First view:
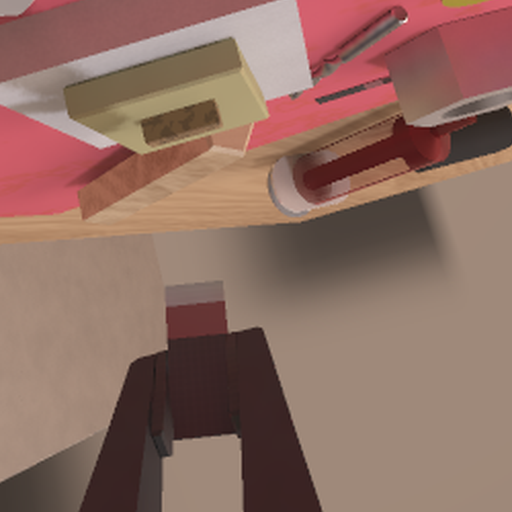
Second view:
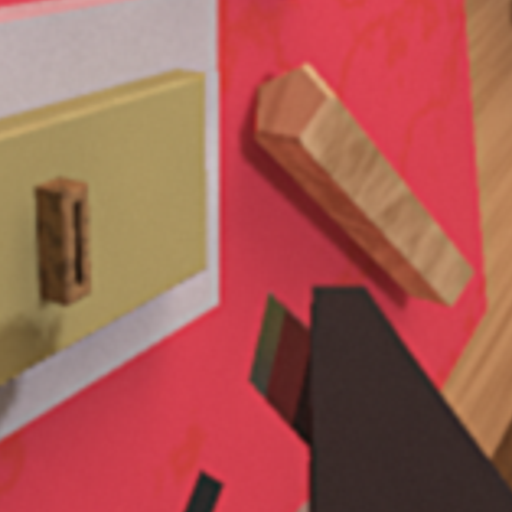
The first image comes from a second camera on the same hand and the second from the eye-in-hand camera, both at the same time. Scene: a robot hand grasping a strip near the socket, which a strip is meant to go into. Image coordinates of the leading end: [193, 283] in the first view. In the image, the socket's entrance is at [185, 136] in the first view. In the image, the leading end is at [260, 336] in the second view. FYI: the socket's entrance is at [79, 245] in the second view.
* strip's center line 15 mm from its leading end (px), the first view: [200, 365]
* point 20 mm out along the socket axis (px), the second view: [211, 282]
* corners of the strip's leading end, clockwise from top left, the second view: [268, 292], [272, 292], [251, 380], [247, 380]
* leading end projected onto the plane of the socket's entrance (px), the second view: [83, 282]
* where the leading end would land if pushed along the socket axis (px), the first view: [160, 144]
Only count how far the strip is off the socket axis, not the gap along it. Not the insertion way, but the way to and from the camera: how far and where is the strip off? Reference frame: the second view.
2.9 mm too far from the camera
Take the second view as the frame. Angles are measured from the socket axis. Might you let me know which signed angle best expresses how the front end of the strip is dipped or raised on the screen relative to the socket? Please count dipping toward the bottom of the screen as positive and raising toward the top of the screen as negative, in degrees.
-17°
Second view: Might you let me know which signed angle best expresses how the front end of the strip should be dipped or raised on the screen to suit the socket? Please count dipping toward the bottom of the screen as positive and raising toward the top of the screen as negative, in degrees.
+17°
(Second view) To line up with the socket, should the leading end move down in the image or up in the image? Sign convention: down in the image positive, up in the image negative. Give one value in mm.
-4.2
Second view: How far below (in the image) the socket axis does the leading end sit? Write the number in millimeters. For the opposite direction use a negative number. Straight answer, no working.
4.2
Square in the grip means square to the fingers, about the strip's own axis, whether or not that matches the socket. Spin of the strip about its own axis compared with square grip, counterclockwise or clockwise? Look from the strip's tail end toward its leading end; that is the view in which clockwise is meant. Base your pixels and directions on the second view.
clockwise
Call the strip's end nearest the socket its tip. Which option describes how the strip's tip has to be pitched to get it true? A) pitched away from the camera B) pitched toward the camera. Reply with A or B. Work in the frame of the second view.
B
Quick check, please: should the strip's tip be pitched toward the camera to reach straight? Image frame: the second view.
Yes
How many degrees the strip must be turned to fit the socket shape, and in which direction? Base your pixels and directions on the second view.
11° counterclockwise
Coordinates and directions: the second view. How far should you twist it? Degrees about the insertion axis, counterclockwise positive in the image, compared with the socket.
+11
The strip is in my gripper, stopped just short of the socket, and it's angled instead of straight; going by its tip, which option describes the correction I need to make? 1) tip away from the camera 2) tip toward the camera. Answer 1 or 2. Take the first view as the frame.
2
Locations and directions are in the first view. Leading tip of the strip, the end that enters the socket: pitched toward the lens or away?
Away
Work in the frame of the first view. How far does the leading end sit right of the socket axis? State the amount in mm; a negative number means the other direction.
-4.9
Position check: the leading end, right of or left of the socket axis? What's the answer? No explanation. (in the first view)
left
